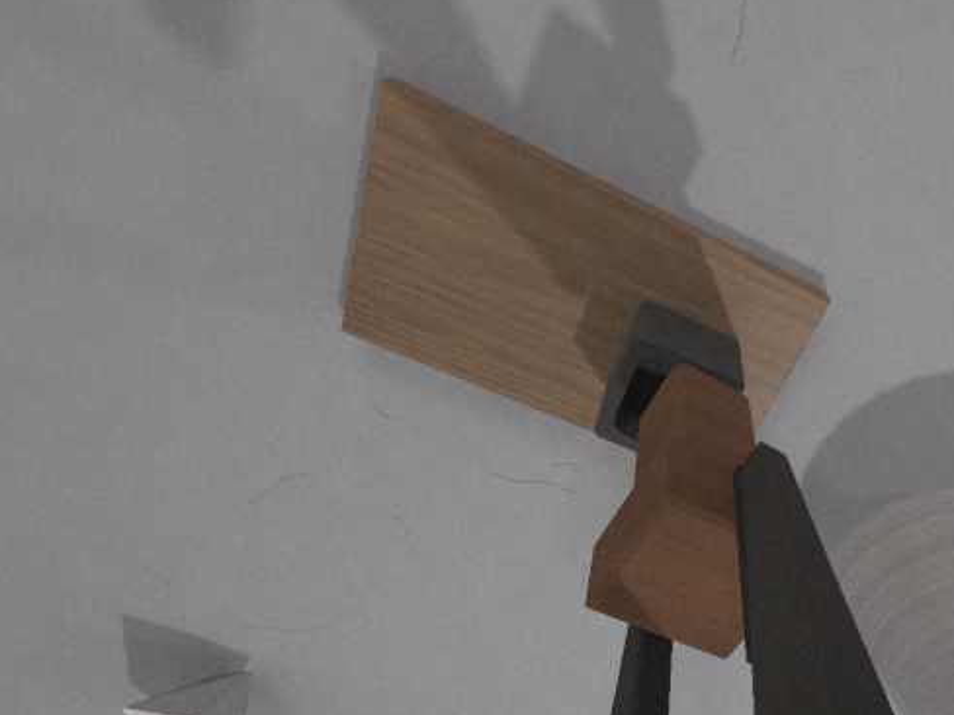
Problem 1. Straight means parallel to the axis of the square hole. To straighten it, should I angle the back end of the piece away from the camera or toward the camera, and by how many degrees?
Toward the camera, 4 degrees
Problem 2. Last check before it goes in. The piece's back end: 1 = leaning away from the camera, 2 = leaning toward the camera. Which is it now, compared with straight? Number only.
1
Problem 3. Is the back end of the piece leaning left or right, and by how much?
Right, 2°
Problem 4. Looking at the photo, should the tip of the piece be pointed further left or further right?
It should be pointed further right.
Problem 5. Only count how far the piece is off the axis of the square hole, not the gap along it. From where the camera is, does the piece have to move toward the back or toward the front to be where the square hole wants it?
back
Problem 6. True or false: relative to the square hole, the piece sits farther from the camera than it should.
False
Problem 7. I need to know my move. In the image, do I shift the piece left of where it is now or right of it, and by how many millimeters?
Left of it, 5.4 mm
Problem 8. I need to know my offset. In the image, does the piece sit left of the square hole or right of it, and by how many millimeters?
Right of it, 5.4 mm
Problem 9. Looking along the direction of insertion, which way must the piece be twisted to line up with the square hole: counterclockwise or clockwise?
counterclockwise
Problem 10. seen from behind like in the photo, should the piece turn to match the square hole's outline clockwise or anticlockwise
anticlockwise
